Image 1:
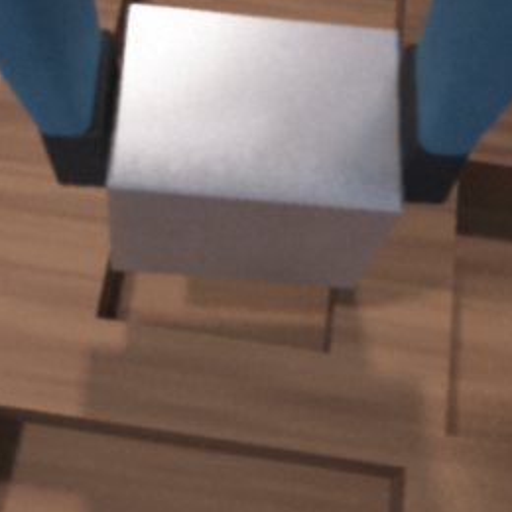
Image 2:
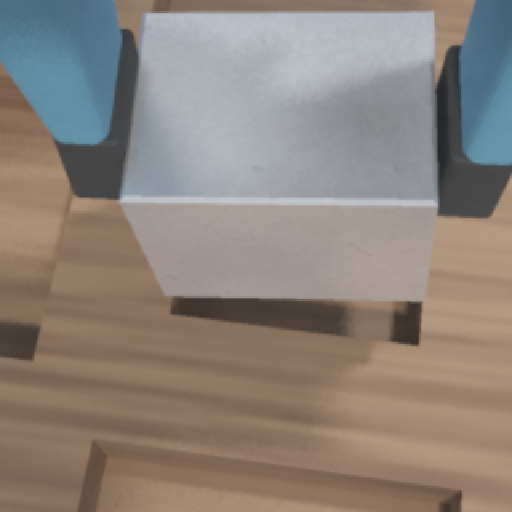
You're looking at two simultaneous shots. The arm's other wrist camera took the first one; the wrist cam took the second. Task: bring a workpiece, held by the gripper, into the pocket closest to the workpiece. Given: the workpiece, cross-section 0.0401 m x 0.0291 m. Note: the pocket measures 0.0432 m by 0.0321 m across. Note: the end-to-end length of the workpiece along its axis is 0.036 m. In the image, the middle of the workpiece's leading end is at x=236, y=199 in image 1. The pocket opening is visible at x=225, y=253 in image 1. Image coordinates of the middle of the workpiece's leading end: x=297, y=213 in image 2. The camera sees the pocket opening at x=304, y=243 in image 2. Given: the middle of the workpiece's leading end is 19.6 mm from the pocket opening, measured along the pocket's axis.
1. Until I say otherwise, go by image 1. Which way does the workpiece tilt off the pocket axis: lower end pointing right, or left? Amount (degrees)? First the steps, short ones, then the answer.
Lower end at x=236, y=199
30 mm back along its center line: x=256, y=122
If it were straight, that would be at x=246, y=120
The difference has a component of 10.4 px right
At about 6.85 px/mm, that's 10.4 / 6.85 = 1.5 mm
Its rear end leans asin(1.5 / 30) = 3° that way, so its lower end points left
Answer: Left, 3 deg
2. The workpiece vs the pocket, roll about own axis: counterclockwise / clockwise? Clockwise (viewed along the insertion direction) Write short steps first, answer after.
Across its lower end, its midline runs from x=123, y=190 to x=347, y=209
Matched to the pocket, that would run from x=125, y=180 to x=347, y=218
So it's rolled about 5° counterclockwise
Answer: Counterclockwise
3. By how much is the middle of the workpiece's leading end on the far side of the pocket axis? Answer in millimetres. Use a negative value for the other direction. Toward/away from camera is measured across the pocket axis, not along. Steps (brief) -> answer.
Image 1: lower end at x=236, y=199, pocket at x=225, y=253
Image 2: lower end at x=297, y=213, pocket at x=304, y=243
Let g be the gap along the axis, d the offset away from image 1's camera, and s the offset to the right in image 1
s ≈ 0.9 mm
In image 1 it looks 9.3 mm out along the axis: 0.34 g + 0.94 d - 0.01 s = 9.3
In image 2 it looks 4.7 mm out along the axis: 0.37 g - 0.92 d + 0.08 s = 4.7
Solving: g = 19.5 mm, d = 2.8 mm
Answer: 2.8
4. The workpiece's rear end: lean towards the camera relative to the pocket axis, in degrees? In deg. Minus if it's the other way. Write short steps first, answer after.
Lower end at x=236, y=199
30 mm back along its center line: x=256, y=122
If it were straight, that would be at x=246, y=120
The difference has a component of 0.7 px closer to the camera
At about 6.08 px/mm, that's 0.7 / 6.08 = 0.1 mm
Its rear end leans asin(0.1 / 30) = 0° that way
Answer: 0
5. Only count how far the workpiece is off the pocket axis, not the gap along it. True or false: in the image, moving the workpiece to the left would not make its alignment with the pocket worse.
True
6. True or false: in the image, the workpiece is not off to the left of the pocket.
True
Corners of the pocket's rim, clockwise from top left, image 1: x=128, y=160, x=346, y=192, x=330, y=353, x=95, y=317
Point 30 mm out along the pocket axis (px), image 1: x=232, y=190
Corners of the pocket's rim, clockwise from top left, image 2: x=200, y=150, x=433, y=176, x=419, y=346, x=169, y=314
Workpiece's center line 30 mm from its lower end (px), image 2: x=284, y=124
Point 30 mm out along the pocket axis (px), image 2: x=304, y=170
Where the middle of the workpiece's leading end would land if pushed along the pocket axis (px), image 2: x=298, y=258
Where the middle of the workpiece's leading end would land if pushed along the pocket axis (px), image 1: x=231, y=239
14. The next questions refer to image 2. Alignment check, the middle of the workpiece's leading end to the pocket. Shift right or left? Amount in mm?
Right, 1.2 mm
